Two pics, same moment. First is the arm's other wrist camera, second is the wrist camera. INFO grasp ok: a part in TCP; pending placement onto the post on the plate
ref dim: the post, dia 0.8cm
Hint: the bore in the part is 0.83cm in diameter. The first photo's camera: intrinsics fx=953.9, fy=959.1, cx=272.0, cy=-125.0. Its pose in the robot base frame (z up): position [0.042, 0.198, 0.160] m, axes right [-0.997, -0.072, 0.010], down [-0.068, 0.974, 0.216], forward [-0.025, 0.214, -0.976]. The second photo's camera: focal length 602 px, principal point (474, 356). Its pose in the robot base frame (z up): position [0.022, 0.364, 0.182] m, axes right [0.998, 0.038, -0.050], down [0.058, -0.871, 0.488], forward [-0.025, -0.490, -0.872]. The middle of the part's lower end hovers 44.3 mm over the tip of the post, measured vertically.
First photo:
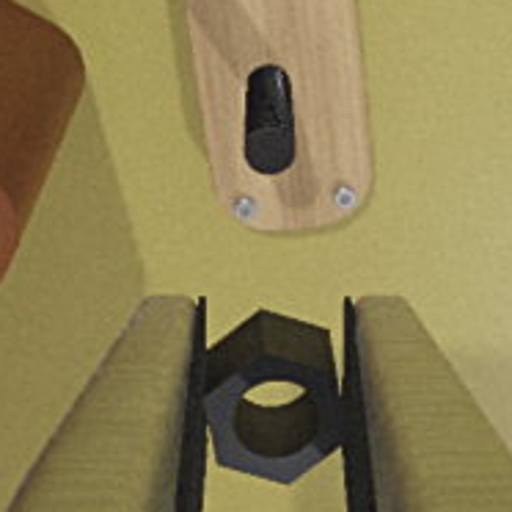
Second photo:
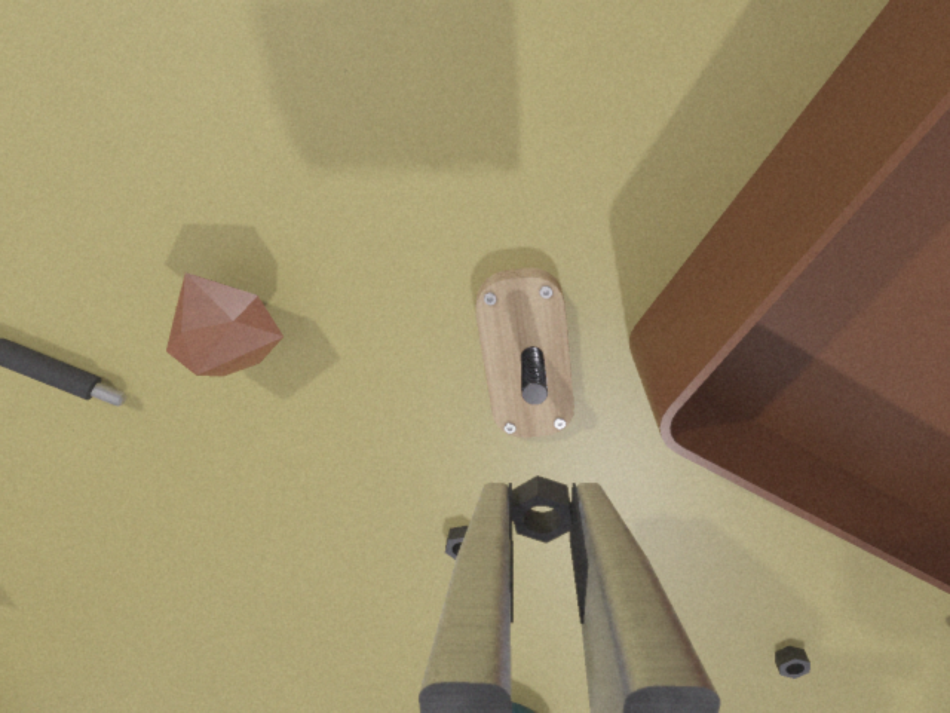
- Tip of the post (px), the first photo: (269, 152)
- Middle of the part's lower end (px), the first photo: (272, 369)
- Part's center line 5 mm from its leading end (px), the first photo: (275, 406)
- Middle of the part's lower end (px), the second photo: (541, 498)
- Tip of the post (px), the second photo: (534, 394)
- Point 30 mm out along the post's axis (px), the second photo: (539, 459)
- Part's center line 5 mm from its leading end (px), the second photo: (541, 514)
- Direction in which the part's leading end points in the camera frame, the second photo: [0.09, -0.51, 0.86]
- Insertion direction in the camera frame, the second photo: [0.05, -0.49, 0.87]
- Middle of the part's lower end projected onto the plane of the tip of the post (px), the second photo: (534, 394)
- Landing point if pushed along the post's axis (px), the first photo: (269, 152)
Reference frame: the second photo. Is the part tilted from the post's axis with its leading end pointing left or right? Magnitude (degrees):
2.6° right
